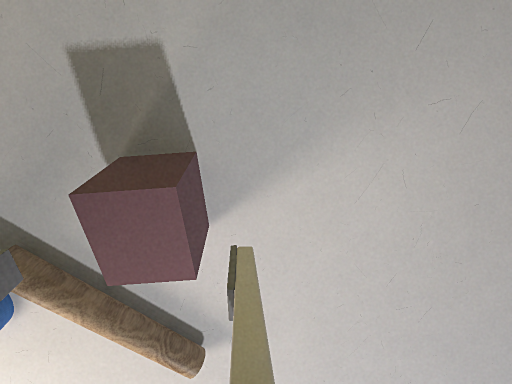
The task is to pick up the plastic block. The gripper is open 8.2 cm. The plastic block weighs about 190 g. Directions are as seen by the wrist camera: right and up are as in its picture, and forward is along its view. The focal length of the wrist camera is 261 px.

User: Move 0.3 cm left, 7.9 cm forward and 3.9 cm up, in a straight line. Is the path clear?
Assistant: No

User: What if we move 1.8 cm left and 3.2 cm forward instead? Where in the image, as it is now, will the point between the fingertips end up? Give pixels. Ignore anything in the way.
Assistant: [122, 244]

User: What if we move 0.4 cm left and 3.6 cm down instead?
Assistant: [115, 355]

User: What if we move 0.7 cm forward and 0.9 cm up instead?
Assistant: [133, 236]

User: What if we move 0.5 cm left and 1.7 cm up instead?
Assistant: [113, 217]
